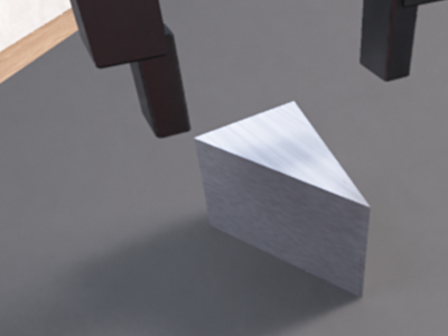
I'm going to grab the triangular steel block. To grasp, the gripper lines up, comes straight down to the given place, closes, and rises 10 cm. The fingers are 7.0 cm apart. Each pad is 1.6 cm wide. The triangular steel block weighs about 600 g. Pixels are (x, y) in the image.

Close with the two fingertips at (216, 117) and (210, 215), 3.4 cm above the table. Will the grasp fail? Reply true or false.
true
